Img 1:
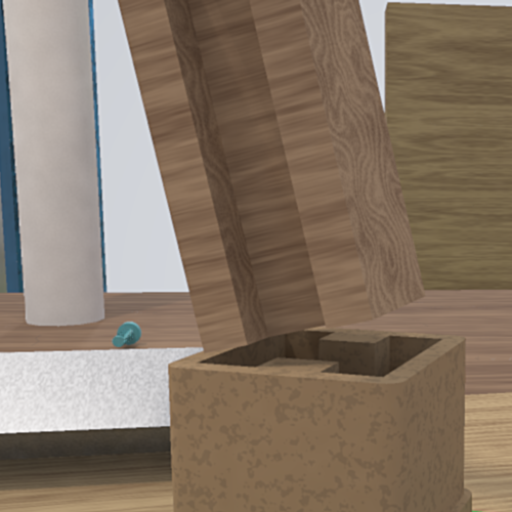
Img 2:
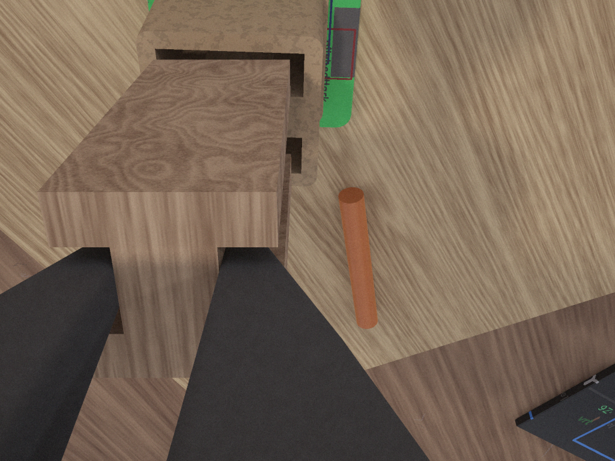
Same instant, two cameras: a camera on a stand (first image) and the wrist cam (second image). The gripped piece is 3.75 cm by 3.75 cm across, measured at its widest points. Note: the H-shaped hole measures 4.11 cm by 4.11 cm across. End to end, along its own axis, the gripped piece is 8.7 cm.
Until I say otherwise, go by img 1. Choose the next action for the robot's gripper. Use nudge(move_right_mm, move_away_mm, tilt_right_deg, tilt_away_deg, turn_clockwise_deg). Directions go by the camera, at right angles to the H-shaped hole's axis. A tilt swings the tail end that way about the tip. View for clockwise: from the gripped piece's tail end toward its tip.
nudge(1.2, 1.1, 12, -6, 2)

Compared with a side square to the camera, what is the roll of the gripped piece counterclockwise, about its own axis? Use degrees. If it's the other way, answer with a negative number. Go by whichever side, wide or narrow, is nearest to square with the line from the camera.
-24
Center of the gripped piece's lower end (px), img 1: (322, 323)
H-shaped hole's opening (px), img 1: (328, 350)
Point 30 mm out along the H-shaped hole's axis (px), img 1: (326, 214)
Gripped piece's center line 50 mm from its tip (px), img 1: (269, 97)
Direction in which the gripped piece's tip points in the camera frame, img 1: [0.22, 0.97, 0.08]
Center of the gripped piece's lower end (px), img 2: (225, 125)
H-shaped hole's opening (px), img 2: (233, 115)
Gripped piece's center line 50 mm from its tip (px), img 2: (200, 199)
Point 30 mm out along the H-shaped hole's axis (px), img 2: (221, 177)
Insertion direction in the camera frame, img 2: [0.02, -0.67, 0.74]
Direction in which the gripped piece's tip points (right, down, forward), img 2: [0.00, -0.47, 0.88]
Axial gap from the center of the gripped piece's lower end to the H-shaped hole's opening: 6 mm
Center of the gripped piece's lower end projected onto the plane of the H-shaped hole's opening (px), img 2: (228, 113)
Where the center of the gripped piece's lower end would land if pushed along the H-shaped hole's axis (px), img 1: (322, 351)

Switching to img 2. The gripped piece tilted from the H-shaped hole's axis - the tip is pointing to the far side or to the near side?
Far side

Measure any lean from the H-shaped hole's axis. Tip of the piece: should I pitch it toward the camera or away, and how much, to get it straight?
Toward, 14°
